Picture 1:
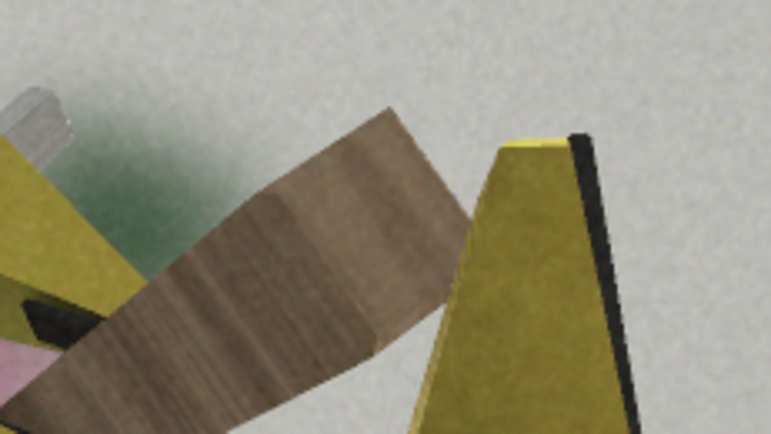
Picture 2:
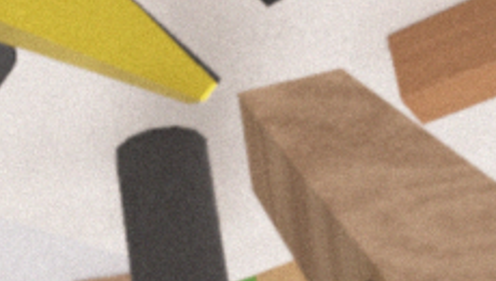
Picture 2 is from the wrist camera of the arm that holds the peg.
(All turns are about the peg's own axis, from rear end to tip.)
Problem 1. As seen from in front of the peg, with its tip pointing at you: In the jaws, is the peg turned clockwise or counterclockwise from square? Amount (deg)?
clockwise, 11°
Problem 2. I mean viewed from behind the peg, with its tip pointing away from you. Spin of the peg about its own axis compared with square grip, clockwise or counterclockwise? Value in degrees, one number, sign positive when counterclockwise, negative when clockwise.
11
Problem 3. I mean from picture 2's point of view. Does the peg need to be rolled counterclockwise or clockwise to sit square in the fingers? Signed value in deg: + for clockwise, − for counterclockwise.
11
